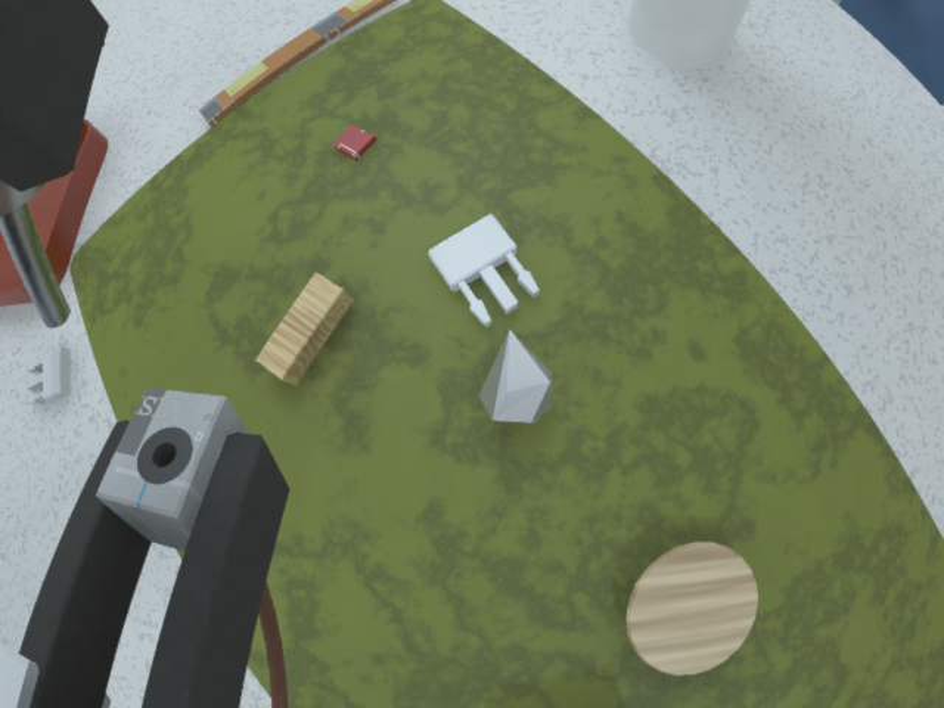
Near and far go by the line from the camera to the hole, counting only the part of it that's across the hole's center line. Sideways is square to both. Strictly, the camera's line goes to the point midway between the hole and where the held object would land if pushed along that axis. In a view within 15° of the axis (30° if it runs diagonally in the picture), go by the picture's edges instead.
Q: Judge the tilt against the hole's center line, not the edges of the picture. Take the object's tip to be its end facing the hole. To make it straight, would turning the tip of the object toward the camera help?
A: Yes
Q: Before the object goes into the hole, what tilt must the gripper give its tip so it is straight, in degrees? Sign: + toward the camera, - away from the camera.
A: +7°
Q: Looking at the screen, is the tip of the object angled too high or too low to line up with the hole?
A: Too low
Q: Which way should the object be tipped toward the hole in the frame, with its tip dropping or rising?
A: rising
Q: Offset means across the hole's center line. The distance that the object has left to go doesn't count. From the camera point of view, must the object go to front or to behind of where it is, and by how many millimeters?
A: To front, 2.5 mm
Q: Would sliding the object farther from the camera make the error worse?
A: Yes
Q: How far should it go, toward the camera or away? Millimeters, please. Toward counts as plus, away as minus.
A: +2.5 mm
